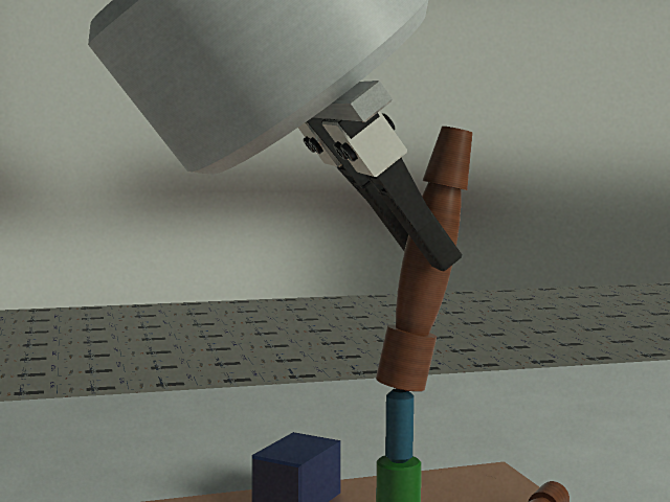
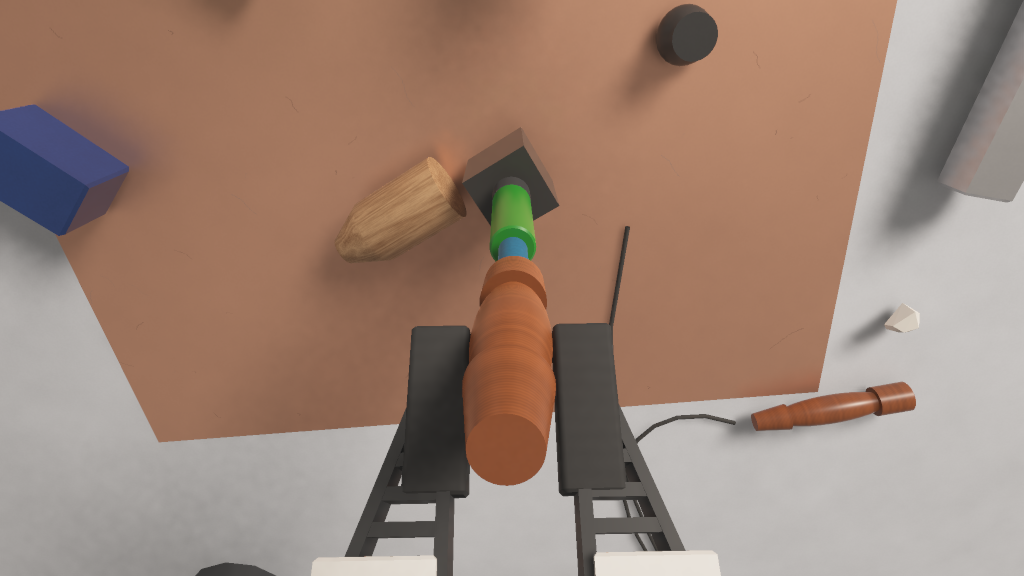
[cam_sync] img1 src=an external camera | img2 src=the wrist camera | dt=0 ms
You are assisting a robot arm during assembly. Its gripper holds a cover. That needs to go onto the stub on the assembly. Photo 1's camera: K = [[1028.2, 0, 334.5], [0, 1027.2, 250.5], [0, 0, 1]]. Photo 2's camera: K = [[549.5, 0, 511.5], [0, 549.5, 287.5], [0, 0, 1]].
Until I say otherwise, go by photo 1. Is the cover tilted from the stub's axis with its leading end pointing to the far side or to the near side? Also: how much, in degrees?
near side, 5.0°

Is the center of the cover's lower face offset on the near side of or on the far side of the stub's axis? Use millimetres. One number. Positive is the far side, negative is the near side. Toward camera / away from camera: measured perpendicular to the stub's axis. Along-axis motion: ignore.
0

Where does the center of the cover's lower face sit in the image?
(400,384)

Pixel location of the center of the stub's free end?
(400,390)

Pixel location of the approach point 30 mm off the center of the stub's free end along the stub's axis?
(401,288)

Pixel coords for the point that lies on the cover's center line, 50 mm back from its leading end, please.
(437,216)

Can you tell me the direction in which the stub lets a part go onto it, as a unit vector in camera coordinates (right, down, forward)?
[-0.01, 0.99, 0.14]

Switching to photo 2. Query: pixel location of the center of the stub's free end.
(513,281)

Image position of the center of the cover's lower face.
(514,284)

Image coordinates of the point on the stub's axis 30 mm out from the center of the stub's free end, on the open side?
(515,348)

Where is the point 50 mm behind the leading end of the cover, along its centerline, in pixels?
(510,363)

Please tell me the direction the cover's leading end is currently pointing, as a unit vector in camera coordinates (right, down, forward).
[0.02, -0.25, 0.97]

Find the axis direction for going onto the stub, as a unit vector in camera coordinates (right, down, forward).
[-0.01, -0.45, 0.89]

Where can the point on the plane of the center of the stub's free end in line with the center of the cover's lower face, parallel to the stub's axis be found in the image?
(514,281)

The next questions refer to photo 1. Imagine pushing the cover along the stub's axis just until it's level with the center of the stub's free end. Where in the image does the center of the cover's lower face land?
(399,390)

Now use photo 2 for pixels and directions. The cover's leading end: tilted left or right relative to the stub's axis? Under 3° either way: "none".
none

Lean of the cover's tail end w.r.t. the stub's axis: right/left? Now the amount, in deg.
left, 1.1°
